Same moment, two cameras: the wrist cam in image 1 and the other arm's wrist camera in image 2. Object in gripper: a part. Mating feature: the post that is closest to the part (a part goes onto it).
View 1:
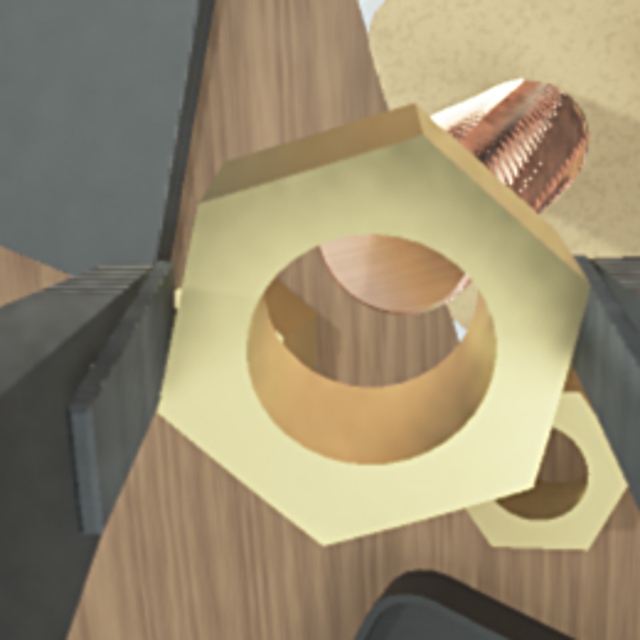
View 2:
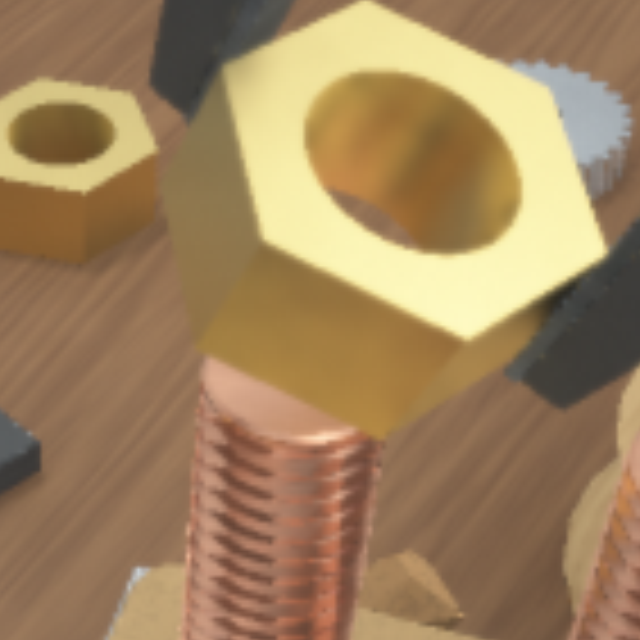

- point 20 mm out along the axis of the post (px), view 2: (313, 244)
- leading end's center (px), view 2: (335, 272)
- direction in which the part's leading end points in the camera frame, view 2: [-0.22, 0.50, 0.84]
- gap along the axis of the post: 19.3 mm
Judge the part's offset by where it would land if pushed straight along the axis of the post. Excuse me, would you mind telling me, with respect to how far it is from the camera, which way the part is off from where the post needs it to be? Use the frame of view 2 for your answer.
Too near the camera
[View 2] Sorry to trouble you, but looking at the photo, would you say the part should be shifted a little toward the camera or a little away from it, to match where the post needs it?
away
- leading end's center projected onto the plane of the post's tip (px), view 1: (424, 249)
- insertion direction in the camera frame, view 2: [0.05, 0.71, 0.70]
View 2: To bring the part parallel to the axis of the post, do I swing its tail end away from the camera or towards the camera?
away
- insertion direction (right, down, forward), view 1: [0.39, -0.07, 0.92]
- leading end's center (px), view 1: (371, 289)
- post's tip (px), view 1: (394, 232)
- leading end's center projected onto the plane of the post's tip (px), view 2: (318, 395)
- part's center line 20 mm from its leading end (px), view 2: (412, 162)
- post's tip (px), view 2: (297, 372)
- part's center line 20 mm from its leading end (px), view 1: (371, 352)
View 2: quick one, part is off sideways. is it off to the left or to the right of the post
to the right
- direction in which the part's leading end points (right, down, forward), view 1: [0.04, -0.09, 1.00]
